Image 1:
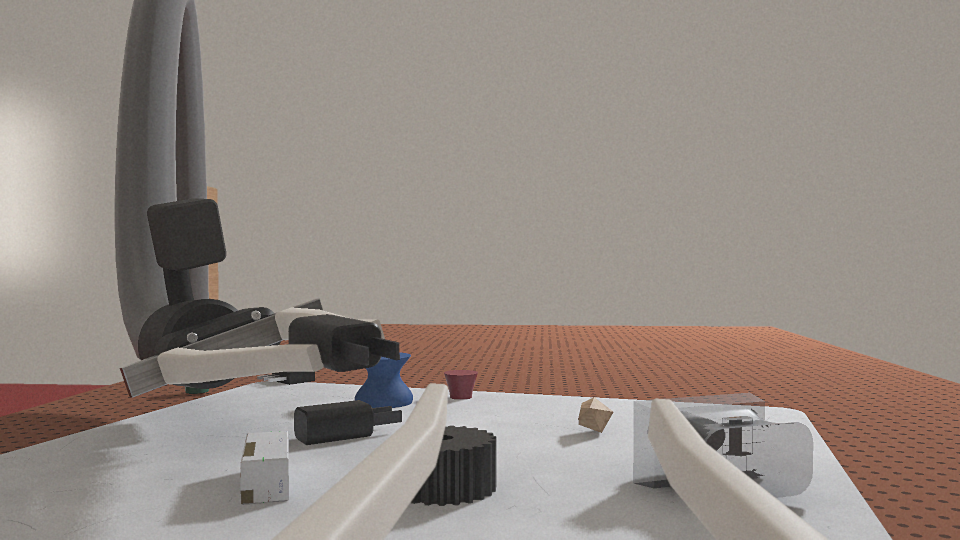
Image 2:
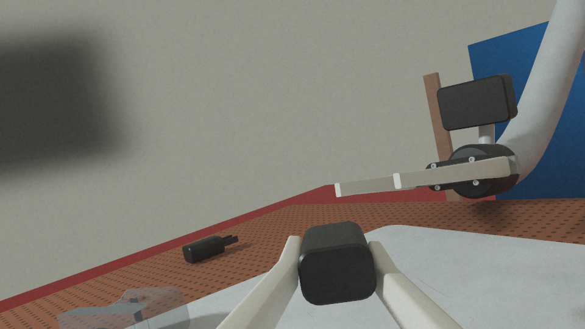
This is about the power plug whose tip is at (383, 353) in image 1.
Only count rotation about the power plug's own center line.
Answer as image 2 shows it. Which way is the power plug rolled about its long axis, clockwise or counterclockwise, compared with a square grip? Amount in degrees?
Counterclockwise, 13°

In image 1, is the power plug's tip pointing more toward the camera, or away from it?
Toward

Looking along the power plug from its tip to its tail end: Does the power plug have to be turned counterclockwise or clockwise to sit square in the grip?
Counterclockwise

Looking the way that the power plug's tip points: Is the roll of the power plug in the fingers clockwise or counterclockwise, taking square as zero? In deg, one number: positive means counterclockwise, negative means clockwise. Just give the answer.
13
